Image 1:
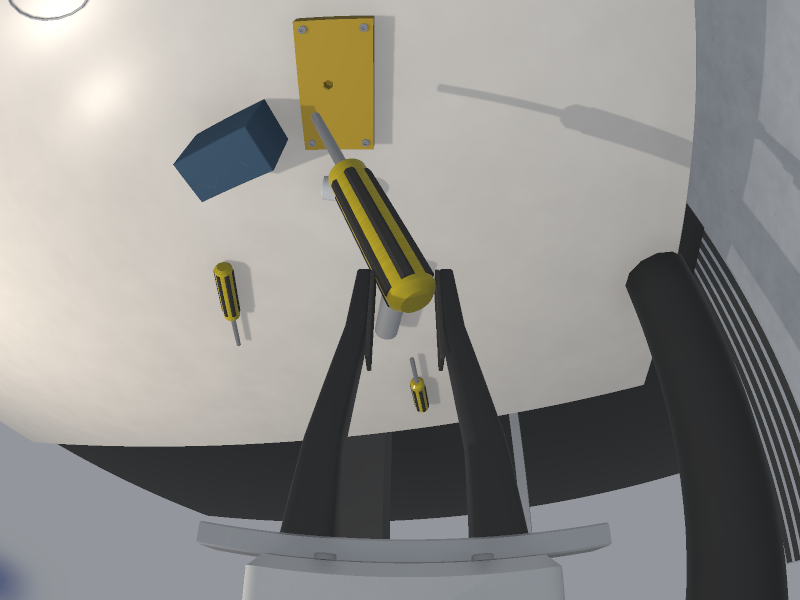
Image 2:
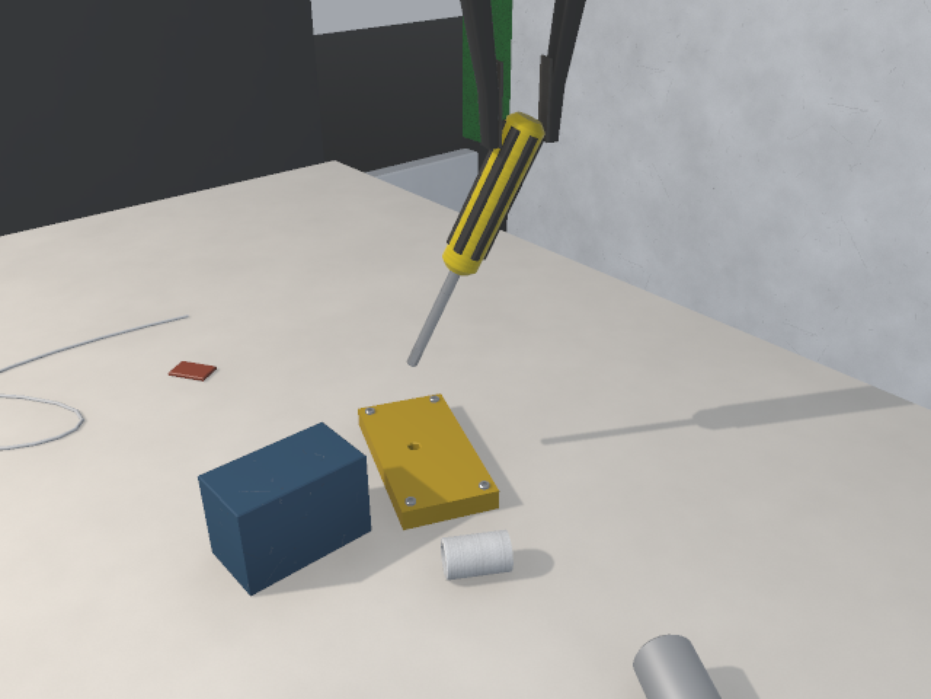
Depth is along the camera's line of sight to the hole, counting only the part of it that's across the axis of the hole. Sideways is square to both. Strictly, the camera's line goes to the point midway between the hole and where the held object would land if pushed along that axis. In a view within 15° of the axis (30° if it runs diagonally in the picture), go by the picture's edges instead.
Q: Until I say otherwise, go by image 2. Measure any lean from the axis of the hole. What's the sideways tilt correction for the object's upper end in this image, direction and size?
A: Left, 25°
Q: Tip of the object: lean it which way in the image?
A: Right
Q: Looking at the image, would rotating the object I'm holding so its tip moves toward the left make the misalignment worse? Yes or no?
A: Yes
